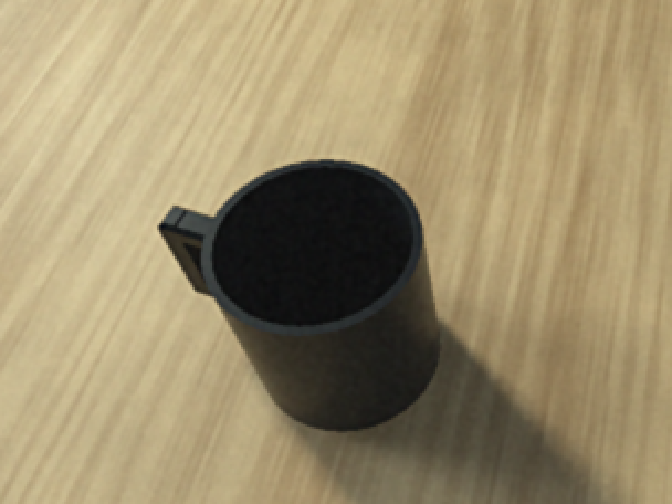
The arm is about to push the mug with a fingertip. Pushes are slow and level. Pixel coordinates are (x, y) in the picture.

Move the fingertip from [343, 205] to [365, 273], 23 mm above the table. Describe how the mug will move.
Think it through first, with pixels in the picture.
In the picture, it goes mostly down.
The center of mass is at [323, 305]. Projected to the push's height, it's at [328, 317].
The push's line passes right of the center of mass.
Pushing down, right of the center of mass, turns it clockwise.
Answer: It slides, and turns clockwise by about 10° (seen from above).
